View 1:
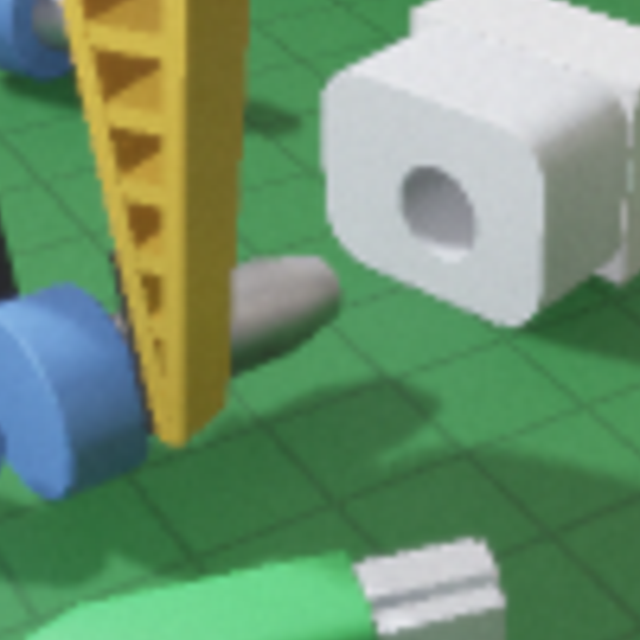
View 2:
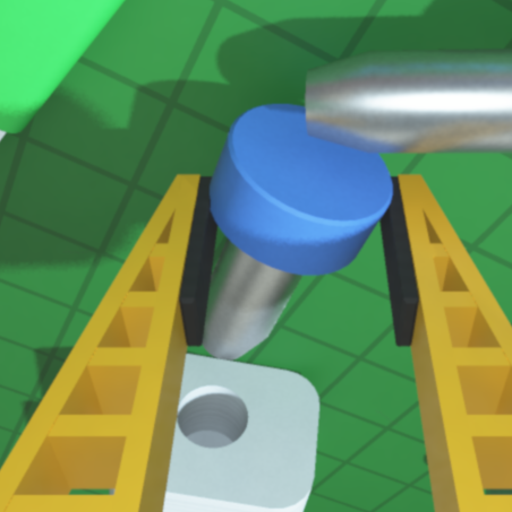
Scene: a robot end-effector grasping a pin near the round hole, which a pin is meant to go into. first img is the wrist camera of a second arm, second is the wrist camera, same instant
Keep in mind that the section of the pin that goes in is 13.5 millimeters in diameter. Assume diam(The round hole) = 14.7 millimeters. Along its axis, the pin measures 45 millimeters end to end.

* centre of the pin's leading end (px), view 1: [322, 287]
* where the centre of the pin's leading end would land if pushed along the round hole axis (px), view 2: [214, 412]
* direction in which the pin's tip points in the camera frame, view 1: [0.74, -0.35, 0.58]
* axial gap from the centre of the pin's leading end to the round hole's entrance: 24 mm
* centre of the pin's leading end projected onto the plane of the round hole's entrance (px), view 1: [437, 217]
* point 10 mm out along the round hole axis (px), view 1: [392, 239]
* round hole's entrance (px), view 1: [437, 212]
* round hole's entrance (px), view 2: [212, 415]
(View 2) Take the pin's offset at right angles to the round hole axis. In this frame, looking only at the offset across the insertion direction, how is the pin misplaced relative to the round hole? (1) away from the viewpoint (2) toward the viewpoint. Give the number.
1
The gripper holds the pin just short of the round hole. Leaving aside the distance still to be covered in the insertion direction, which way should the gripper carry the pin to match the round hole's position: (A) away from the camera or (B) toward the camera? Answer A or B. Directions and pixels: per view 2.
B
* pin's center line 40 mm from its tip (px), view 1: [56, 392]
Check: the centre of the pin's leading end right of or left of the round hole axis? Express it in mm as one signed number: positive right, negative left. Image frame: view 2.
0
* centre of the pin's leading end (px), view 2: [224, 339]
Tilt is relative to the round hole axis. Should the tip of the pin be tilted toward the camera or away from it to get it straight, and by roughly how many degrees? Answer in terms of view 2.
Toward the camera, 2°
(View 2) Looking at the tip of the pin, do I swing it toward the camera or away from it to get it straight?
Toward
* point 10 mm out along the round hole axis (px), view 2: [216, 388]
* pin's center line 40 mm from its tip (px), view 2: [300, 185]
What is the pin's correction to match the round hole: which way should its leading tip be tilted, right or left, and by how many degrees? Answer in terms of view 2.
Right, 11 degrees
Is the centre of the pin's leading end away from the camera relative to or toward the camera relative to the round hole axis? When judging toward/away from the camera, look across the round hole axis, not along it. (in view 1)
away
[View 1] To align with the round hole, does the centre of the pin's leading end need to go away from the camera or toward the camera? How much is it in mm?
toward, 1 mm
